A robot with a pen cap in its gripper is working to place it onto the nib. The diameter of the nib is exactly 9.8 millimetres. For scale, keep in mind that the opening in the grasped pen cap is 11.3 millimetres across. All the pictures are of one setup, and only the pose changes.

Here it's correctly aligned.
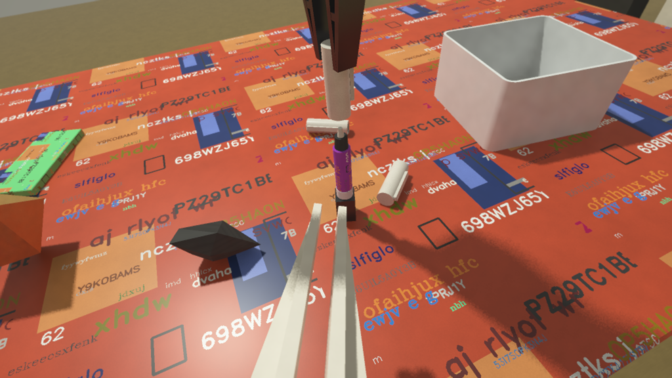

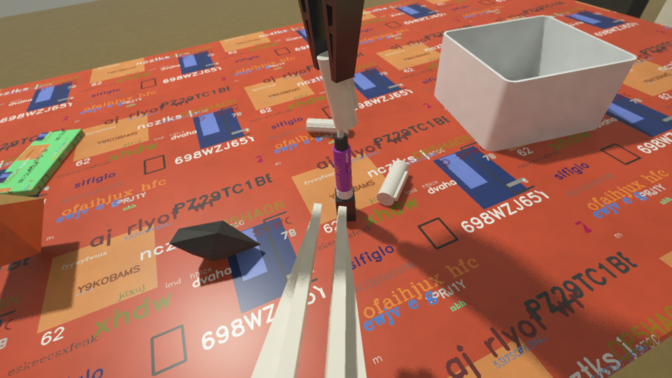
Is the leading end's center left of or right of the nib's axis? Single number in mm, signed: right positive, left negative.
+4
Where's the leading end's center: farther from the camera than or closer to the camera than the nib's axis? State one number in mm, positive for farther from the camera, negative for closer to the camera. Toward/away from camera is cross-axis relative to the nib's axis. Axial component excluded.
-4
